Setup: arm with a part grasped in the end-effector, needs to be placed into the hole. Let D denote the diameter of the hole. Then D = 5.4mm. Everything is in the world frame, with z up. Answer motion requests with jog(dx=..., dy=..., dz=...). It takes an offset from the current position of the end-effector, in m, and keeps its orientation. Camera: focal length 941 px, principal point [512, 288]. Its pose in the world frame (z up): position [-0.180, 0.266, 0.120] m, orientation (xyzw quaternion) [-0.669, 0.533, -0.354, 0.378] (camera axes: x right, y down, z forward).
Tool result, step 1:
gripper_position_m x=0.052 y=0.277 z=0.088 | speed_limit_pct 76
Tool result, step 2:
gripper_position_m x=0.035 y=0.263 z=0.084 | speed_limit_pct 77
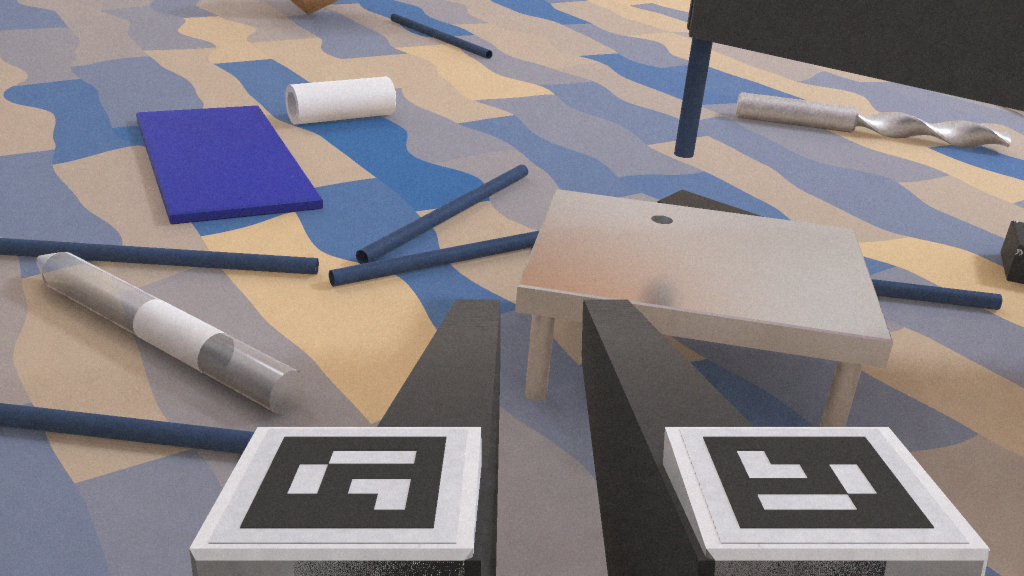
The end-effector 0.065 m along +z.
jog(dx=0.000, dy=0.000, dz=0.065)
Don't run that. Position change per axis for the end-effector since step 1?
x=-0.017 y=-0.014 z=-0.004
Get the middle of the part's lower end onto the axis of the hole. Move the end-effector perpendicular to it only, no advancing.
jog(dx=0.002, dy=0.003, dz=0.000)
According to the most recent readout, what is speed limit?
77%
